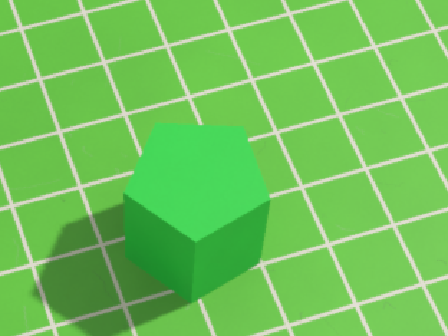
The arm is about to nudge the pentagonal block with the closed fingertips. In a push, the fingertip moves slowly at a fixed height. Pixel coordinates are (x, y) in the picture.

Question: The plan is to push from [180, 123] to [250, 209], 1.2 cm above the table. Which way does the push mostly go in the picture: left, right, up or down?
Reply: down

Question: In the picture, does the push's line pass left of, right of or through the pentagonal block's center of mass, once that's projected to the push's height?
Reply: Right of it

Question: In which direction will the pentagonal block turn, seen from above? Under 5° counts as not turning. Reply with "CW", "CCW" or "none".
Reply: CW
